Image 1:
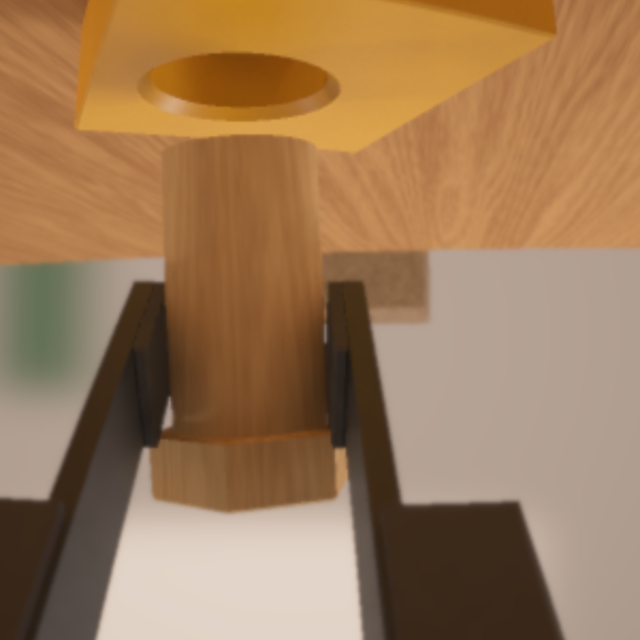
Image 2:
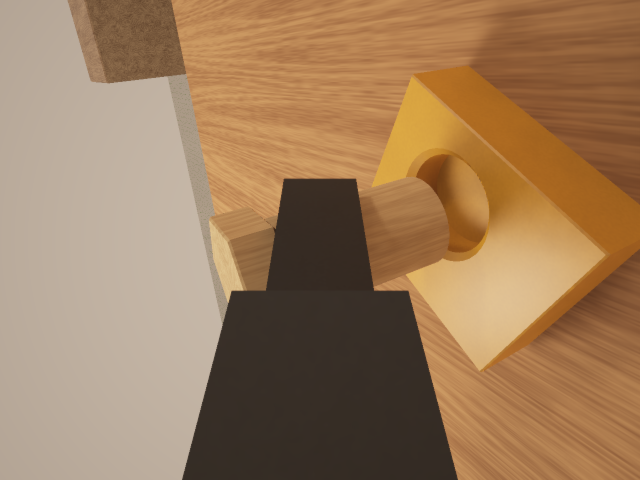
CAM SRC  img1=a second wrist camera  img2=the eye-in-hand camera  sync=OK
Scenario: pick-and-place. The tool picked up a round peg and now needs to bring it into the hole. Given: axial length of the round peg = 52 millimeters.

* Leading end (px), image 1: (238, 152)
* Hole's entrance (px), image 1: (238, 90)
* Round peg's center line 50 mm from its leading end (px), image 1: (253, 478)
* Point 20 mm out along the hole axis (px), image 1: (237, 212)
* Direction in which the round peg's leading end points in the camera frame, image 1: [-0.05, -1.00, -0.02]
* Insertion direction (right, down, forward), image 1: [0.00, -1.00, 0.05]
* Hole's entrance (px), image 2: (442, 206)
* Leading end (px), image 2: (418, 220)
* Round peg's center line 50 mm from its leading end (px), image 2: (238, 281)
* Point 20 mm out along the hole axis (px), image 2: (385, 225)
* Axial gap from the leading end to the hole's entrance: 11 mm
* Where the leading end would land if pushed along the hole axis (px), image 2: (448, 210)
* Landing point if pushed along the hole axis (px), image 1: (239, 85)
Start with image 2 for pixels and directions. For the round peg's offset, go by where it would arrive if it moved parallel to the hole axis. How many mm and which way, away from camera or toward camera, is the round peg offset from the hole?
2 mm toward the camera.
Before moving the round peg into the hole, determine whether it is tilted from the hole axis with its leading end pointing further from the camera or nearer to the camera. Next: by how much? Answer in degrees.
Nearer, 5°
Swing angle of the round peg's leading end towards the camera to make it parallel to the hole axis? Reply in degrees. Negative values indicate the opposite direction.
-5
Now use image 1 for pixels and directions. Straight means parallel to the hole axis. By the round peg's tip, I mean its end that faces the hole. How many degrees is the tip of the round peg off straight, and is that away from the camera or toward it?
4°, toward the camera
